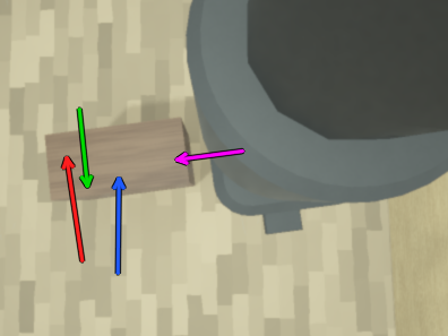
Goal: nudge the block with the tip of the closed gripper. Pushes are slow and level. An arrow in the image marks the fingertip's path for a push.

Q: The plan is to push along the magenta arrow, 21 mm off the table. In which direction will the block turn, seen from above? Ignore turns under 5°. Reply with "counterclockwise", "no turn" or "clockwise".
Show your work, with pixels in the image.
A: The push goes from (242, 151) to (177, 159).
In the image, it goes mostly left.
The center of mass is at (129, 163).
The push's line passes through the center of mass.
Pushing left, through the center of mass, slides it with almost no turn.
Answer: no turn
